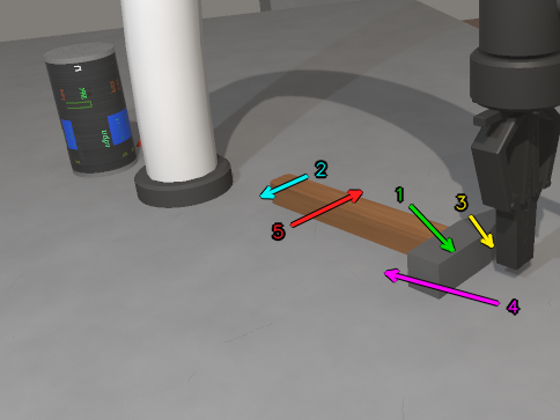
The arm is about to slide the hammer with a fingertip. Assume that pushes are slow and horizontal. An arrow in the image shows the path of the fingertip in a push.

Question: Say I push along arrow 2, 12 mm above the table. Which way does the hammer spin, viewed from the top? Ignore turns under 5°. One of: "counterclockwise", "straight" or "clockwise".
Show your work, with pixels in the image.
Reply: The push goes from (306, 176) to (262, 196).
In the image, it goes mostly left.
The center of mass is at (447, 247).
The push's line passes above the center of mass.
Pushing left, above the center of mass, turns it counterclockwise.
Answer: counterclockwise
